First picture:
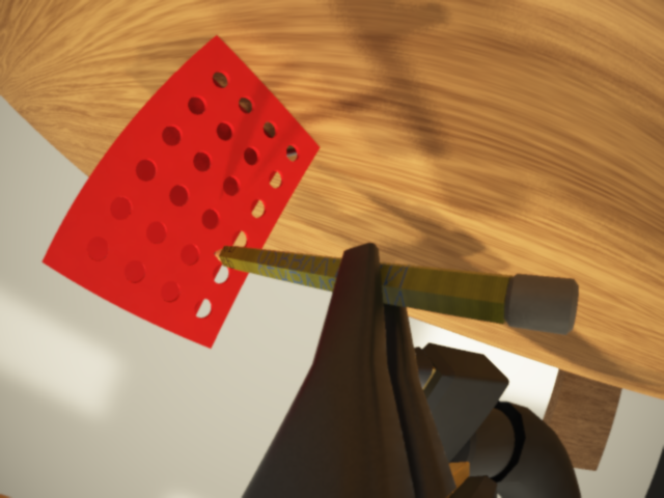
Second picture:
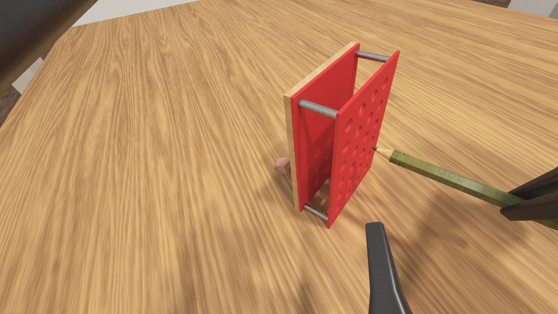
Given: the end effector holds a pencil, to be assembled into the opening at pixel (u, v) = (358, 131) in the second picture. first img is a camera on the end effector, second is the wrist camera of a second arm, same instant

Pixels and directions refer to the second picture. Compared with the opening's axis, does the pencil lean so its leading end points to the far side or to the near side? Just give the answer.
Near side
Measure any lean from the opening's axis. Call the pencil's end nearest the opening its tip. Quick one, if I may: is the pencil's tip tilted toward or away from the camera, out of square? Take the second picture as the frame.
Toward
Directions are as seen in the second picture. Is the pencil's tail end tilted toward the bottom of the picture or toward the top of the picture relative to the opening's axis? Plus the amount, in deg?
1° down
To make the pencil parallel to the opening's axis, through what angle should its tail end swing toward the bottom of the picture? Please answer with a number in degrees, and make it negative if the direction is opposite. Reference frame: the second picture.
-1
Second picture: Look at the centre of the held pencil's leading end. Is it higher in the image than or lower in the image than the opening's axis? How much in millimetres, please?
7 mm lower
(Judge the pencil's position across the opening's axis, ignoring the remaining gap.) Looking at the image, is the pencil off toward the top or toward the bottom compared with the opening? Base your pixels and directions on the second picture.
It's off toward the bottom of the image.
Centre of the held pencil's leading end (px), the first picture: (214, 253)
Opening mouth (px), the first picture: (190, 254)
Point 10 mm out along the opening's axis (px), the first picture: (198, 257)
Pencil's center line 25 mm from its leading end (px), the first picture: (244, 258)
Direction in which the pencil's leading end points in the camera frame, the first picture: [-0.72, -0.06, 0.69]
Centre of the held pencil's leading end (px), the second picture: (372, 147)
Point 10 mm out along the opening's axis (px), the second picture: (372, 136)
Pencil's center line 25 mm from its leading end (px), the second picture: (410, 162)
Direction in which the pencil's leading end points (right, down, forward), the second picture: [-0.81, -0.40, 0.44]
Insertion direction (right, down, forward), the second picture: [-0.79, -0.39, 0.48]
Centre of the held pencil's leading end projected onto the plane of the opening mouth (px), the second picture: (354, 140)
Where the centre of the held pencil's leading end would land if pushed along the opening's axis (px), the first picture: (203, 250)
